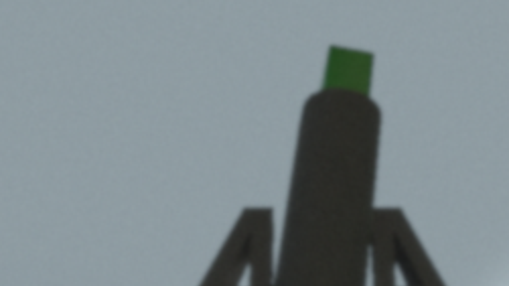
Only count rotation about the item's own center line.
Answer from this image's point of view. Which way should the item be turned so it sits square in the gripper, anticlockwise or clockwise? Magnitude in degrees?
8° anticlockwise
